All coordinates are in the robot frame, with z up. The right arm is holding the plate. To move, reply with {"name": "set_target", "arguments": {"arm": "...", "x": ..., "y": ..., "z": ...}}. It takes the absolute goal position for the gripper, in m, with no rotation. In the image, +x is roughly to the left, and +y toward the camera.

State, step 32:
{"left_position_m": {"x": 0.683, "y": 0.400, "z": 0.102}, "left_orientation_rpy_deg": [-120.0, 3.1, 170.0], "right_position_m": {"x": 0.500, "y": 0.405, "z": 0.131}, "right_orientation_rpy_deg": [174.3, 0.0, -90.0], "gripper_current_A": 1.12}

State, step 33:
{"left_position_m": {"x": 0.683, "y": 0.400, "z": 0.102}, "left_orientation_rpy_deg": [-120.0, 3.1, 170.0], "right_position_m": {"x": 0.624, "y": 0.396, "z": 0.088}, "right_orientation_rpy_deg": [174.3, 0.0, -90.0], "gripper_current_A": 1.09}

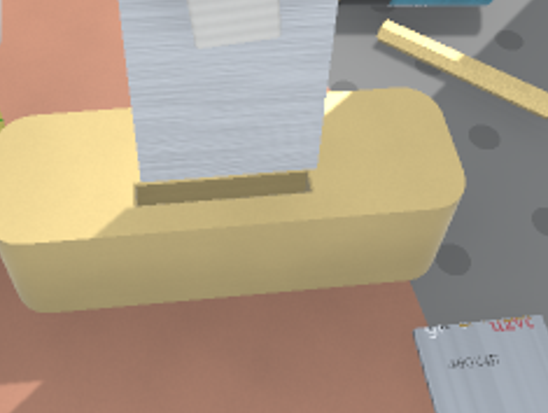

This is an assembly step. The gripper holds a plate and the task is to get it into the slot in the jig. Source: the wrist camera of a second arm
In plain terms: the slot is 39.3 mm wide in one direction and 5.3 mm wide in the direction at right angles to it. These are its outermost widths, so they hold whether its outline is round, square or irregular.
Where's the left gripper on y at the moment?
0.400
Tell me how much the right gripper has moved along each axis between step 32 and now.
{"x": 0.124, "y": -0.009, "z": -0.043}
